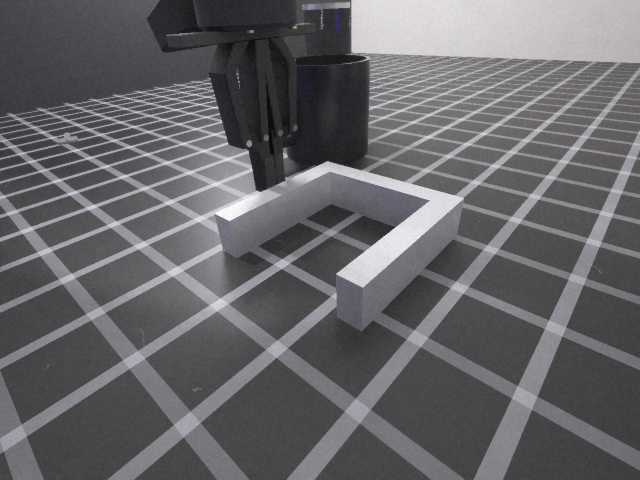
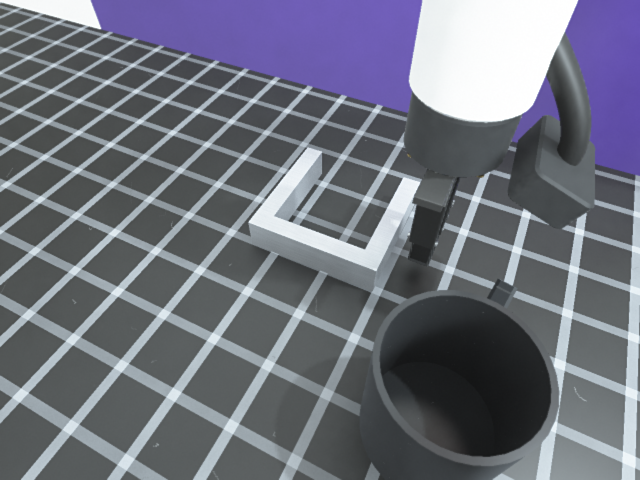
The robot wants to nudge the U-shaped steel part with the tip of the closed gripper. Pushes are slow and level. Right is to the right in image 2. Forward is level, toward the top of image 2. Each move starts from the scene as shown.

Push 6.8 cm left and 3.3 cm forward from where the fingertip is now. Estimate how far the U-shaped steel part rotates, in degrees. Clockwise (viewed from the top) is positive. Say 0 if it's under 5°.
0

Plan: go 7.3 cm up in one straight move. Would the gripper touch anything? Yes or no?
No

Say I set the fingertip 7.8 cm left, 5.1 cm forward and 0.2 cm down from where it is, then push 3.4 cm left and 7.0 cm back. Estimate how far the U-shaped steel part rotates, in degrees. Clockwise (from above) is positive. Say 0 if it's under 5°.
-7

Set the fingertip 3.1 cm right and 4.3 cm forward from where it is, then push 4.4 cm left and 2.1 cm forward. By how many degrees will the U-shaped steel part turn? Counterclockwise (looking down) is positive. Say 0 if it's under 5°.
10

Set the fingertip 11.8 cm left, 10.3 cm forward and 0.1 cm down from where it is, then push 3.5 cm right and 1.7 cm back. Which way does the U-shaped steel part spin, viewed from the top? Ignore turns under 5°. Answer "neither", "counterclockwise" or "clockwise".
clockwise

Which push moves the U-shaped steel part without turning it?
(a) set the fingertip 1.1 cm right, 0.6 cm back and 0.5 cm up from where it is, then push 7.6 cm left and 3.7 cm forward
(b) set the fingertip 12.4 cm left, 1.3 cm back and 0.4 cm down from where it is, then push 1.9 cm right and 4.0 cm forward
(a)

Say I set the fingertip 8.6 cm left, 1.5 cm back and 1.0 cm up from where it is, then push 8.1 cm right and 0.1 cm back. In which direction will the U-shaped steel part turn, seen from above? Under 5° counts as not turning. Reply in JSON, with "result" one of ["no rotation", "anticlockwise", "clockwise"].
{"result": "anticlockwise"}

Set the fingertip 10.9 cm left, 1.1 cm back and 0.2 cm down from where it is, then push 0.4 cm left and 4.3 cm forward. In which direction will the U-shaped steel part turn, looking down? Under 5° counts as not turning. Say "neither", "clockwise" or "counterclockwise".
clockwise

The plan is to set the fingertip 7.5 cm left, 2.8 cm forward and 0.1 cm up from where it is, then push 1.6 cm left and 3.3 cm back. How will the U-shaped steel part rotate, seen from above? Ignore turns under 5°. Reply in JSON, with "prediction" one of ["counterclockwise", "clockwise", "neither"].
{"prediction": "neither"}

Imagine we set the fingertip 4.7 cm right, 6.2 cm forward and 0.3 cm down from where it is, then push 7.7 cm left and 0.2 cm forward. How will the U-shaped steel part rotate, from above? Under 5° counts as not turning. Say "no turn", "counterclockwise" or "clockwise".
counterclockwise

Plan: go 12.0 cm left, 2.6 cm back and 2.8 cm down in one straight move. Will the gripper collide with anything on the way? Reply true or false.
true
